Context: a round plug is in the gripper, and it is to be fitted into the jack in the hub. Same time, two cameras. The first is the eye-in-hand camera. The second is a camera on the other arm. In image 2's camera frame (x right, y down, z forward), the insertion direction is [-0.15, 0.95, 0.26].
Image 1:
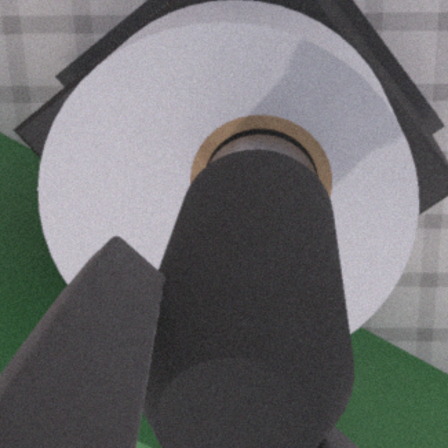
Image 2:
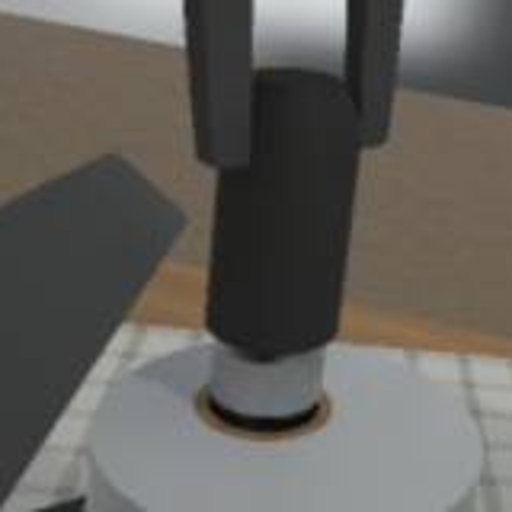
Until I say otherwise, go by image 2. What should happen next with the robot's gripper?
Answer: It's lined up and straight, so slide it straight in.
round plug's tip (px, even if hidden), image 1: [261, 182]
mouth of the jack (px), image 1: [261, 182]
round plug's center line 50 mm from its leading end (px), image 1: [239, 393]
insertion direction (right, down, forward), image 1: [0.04, -0.34, 0.94]
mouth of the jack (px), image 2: [264, 403]
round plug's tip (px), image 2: [264, 402]
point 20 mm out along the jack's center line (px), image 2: [276, 290]
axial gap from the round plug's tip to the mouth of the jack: 0 mm
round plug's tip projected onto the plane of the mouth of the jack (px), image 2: [264, 403]
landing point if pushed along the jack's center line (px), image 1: [261, 182]
